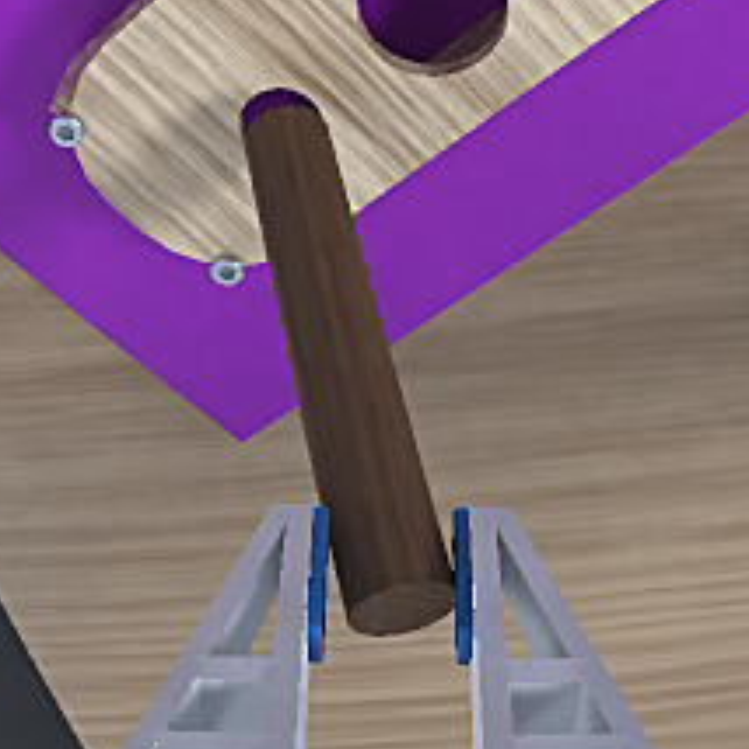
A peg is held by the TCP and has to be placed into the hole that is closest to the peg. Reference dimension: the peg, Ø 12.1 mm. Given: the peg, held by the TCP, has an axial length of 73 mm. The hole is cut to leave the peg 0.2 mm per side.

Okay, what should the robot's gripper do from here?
Tilt the peg's rear end 15 degrees to the left and 10 degrees nearer to the camera, pivoting on its tip. Shift the peg 1 mm to the left and 3 mm further from the camera. Then push it straight in.
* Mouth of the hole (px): (281, 125)
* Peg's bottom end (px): (286, 138)
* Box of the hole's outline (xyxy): [239, 88, 323, 161]
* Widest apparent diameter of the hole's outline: 85 px
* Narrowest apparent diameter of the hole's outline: 73 px
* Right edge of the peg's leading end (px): (328, 137)
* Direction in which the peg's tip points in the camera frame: [-0.24, -0.76, 0.60]
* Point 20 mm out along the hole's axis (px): (268, 201)
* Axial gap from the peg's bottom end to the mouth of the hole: 8 mm
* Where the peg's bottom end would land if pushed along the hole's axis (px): (291, 110)
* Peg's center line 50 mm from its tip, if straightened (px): (251, 377)
